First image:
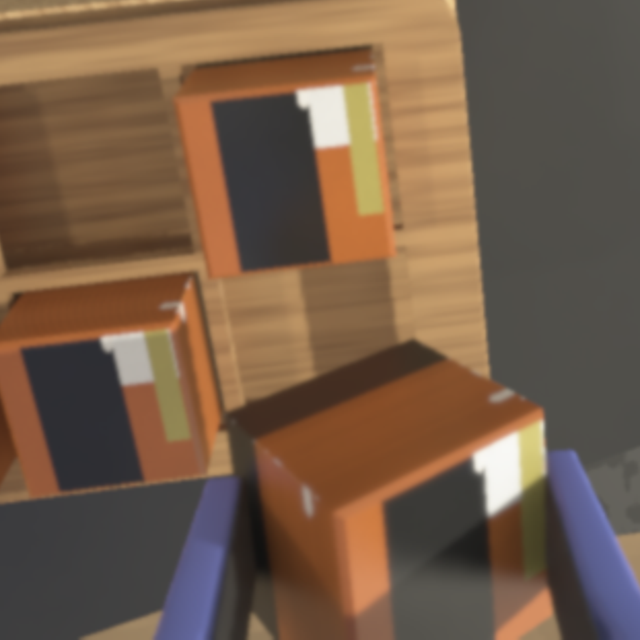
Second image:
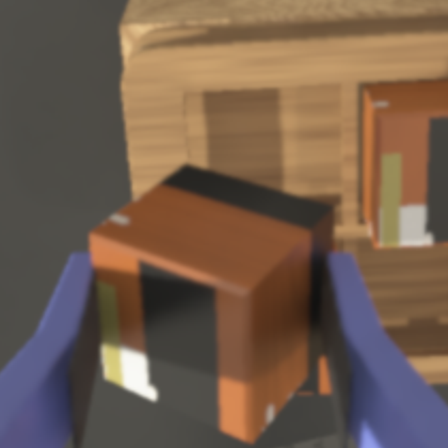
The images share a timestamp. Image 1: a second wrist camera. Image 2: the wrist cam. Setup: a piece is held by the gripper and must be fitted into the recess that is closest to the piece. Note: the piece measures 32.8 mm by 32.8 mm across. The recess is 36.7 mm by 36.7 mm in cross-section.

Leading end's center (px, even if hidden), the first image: (332, 466)
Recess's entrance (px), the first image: (323, 339)
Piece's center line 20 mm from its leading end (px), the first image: (407, 529)
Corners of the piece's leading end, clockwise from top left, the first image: (228, 413), (405, 343), (419, 510), (253, 599)
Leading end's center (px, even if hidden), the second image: (260, 253)
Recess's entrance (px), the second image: (265, 161)
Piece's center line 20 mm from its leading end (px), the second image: (204, 306)
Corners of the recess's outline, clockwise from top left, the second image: (182, 92), (342, 83), (343, 225), (194, 233)
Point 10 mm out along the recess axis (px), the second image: (267, 178)
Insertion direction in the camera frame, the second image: [0.00, -0.41, 0.91]
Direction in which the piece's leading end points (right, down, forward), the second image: [0.54, -0.42, 0.73]
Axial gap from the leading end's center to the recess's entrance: 41 mm
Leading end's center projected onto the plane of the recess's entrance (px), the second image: (253, 168)
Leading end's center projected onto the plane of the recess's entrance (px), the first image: (337, 330)

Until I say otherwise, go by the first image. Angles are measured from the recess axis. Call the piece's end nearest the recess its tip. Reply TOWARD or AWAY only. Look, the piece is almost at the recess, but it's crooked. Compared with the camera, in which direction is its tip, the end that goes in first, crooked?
AWAY

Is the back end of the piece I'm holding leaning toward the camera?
Yes.

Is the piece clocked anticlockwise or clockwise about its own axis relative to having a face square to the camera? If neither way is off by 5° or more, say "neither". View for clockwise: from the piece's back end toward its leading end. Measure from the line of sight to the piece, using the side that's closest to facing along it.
Clockwise

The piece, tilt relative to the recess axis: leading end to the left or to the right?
Left

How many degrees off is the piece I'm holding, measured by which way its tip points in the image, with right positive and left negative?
-32°

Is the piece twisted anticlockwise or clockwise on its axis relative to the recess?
Clockwise

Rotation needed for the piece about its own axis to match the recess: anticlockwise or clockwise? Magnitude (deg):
Anticlockwise, 3°

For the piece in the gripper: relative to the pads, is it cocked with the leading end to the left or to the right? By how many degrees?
Left, 33°

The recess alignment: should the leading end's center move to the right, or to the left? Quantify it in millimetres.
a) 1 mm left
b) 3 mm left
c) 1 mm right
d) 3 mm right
b

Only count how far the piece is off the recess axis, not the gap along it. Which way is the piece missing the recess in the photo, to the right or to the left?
It's missing it to the right.

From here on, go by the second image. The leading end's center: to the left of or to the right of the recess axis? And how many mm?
Left, 3 mm

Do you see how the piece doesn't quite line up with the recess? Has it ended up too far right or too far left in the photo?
It's ended up too far left.
